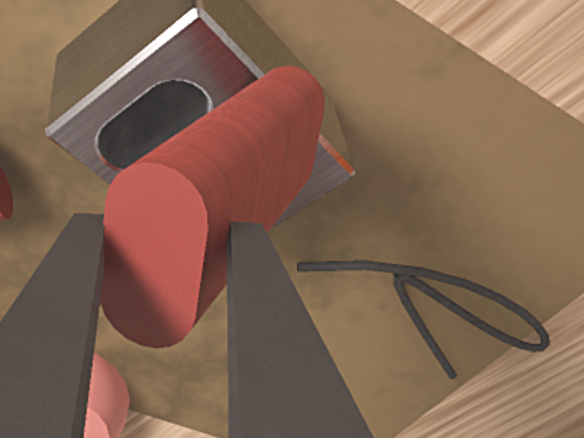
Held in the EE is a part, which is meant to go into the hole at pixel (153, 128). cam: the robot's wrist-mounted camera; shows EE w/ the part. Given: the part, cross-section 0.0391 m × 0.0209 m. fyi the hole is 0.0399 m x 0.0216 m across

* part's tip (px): (284, 131)
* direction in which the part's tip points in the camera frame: [0.34, -0.35, 0.87]
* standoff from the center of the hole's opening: 15 mm
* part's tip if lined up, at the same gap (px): (154, 157)
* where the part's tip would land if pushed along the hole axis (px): (277, 104)
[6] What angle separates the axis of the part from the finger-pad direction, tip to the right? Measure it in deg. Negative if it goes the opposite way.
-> +22
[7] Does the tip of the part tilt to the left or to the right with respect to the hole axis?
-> right
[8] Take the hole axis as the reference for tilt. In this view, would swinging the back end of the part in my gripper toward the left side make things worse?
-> Yes
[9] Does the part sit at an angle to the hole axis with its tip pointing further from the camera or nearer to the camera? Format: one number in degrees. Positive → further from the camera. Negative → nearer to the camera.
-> +23
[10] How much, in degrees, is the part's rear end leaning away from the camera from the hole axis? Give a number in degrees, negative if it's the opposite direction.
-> -23
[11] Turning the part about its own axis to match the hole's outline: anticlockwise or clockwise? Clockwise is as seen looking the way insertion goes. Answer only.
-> clockwise
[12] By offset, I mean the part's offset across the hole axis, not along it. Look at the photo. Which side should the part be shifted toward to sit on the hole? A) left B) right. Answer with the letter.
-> A
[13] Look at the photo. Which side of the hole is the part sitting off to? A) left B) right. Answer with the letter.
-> B
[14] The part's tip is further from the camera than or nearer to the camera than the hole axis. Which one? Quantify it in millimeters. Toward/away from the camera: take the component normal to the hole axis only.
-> nearer, 3 mm
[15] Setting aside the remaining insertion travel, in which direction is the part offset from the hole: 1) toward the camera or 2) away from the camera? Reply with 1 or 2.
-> 1
